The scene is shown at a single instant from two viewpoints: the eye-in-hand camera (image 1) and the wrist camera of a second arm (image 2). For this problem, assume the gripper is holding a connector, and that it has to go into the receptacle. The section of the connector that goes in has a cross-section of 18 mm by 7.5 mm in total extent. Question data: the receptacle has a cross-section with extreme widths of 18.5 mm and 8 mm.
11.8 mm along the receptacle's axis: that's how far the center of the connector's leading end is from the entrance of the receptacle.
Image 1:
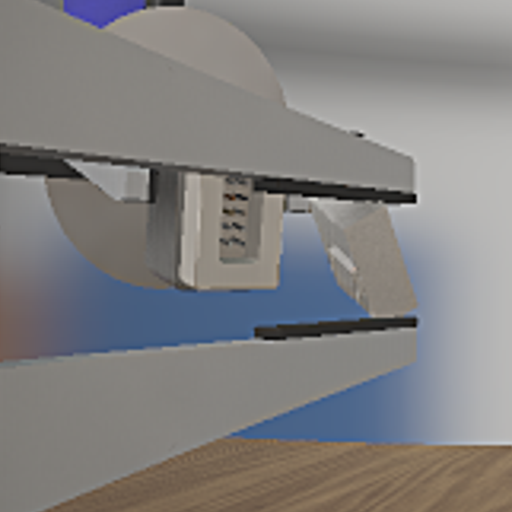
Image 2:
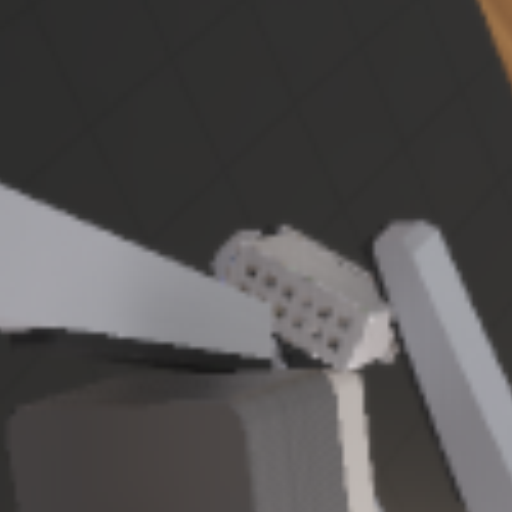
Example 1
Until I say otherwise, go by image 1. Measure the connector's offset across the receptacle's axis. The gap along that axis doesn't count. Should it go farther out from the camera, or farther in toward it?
Farther in toward the camera, 14 mm.
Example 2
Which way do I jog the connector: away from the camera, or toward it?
toward
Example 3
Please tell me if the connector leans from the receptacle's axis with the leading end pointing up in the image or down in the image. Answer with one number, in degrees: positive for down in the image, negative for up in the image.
-13
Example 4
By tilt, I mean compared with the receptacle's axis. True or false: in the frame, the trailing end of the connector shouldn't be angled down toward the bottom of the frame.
True
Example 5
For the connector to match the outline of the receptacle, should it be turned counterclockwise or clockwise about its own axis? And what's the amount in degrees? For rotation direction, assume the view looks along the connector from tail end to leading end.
clockwise, 31°
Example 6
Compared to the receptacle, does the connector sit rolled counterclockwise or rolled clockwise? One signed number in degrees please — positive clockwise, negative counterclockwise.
-31
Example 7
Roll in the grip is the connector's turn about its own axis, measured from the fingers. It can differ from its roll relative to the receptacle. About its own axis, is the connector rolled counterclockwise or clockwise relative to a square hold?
counterclockwise
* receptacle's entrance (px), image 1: (242, 207)
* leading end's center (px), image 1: (339, 231)
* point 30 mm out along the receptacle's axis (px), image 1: (319, 233)
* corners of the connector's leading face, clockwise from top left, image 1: (305, 195), (343, 174), (372, 264), (337, 285)
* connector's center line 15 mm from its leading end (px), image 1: (378, 265)
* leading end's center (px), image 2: (292, 307)
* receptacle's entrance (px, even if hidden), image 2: (262, 454)
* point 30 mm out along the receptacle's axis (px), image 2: (395, 400)
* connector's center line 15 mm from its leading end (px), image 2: (334, 294)
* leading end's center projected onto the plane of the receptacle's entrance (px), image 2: (234, 322)
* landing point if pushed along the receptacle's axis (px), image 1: (309, 221)
